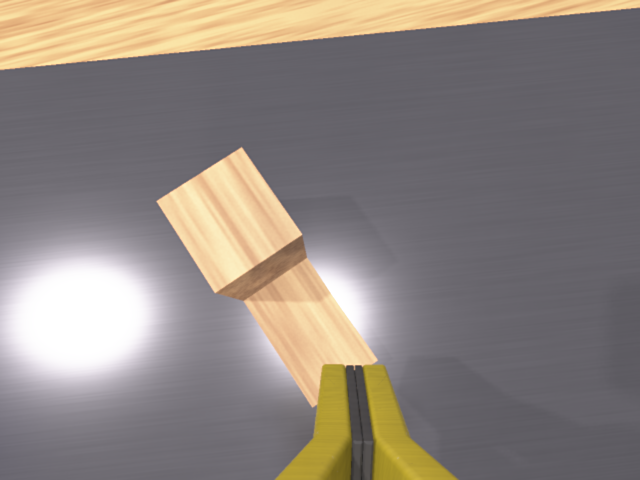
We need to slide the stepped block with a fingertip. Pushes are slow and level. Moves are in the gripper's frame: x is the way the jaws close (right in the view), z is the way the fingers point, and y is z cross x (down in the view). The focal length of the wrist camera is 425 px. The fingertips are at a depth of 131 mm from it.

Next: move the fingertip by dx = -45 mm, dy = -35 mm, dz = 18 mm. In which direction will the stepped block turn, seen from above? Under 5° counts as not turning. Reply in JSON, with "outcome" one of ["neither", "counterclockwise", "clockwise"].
{"outcome": "clockwise"}

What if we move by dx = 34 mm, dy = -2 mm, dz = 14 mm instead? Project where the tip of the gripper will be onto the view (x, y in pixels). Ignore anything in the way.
(451, 357)

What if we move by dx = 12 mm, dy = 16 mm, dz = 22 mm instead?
(380, 388)

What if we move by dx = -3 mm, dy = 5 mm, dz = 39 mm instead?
(339, 339)

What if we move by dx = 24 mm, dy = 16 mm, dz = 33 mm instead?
(408, 371)

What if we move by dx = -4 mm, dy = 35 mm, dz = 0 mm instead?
(337, 477)

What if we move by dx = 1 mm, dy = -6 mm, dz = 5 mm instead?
(354, 361)
